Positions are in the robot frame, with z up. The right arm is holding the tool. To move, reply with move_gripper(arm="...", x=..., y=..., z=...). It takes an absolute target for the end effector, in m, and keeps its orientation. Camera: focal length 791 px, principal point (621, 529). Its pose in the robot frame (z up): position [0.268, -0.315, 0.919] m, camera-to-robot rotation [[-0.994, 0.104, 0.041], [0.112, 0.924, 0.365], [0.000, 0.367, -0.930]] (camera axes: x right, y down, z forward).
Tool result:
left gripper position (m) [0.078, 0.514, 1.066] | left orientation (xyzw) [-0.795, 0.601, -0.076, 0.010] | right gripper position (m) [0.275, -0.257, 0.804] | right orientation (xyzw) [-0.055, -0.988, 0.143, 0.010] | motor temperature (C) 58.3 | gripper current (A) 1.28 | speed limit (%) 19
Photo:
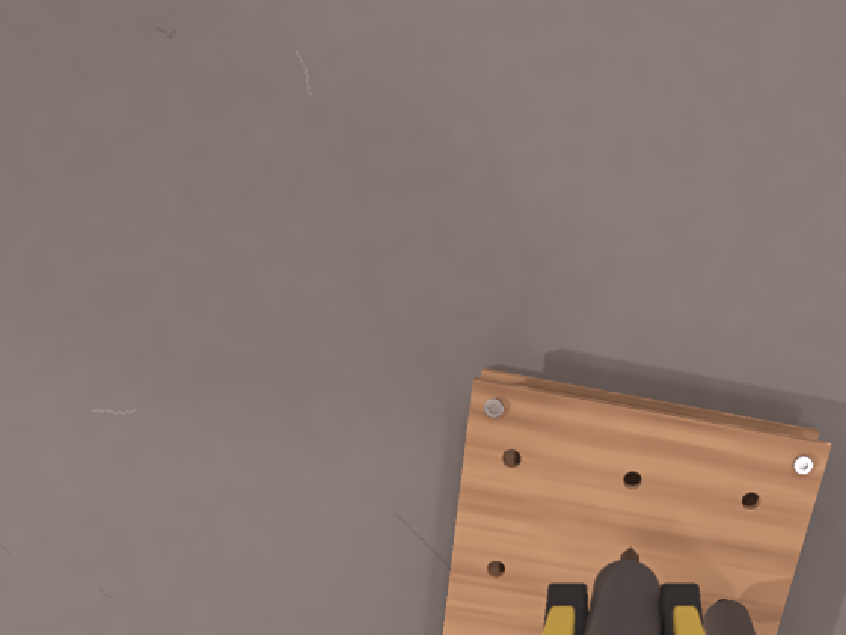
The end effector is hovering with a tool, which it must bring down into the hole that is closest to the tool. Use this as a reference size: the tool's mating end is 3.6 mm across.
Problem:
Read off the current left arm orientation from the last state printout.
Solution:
[-0.795, 0.601, -0.076, 0.010]
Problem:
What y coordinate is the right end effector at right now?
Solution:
-0.257
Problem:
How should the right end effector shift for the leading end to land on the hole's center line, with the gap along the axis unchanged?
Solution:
move_gripper(arm="right", x=0.274, y=-0.258, z=0.804)
